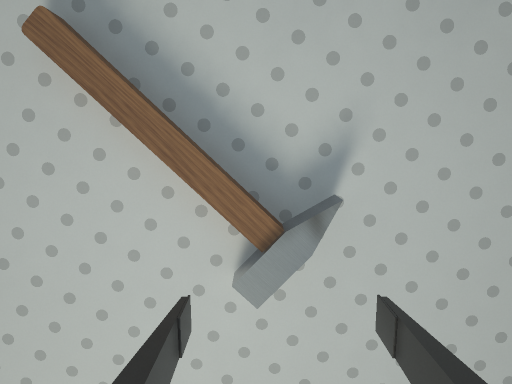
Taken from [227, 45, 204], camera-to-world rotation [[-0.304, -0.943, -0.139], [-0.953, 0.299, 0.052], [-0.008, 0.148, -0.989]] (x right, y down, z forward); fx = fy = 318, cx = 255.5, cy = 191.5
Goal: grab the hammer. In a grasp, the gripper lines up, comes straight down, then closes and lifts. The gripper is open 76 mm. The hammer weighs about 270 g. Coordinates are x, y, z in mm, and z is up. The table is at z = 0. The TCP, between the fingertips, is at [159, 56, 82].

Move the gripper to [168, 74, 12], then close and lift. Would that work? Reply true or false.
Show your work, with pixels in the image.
Open fingertips: [181, 249] and [302, 249]
Their height above the table: 12 mm
Way in: a finger hits the hammer at [304, 262].
Answer: false

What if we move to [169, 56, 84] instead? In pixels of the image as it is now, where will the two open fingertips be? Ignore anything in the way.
[181, 291] and [370, 291]

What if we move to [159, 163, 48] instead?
[16, 335] and [157, 335]

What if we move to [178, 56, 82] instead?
[175, 269] and [363, 269]
